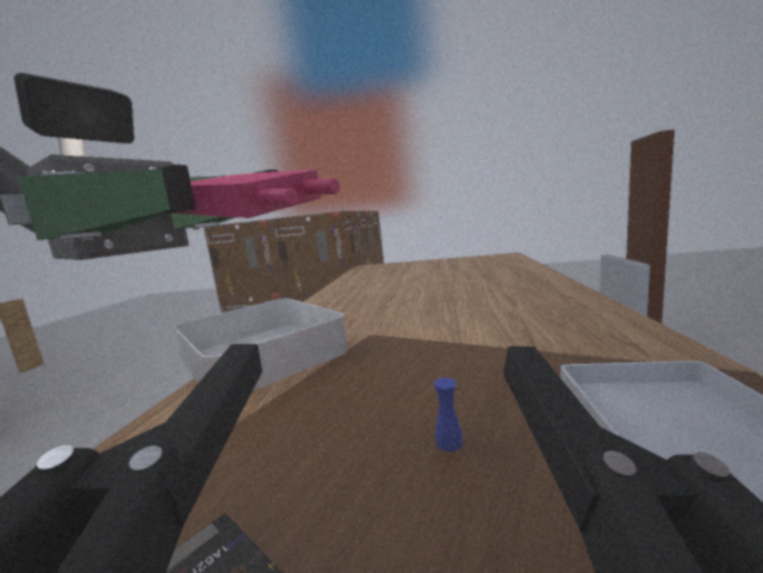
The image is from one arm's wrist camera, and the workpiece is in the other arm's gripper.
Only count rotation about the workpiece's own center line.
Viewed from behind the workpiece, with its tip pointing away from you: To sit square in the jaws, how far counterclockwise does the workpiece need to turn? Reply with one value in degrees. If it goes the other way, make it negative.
10
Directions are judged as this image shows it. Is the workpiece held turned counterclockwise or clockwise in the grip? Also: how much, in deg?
Counterclockwise, 10°
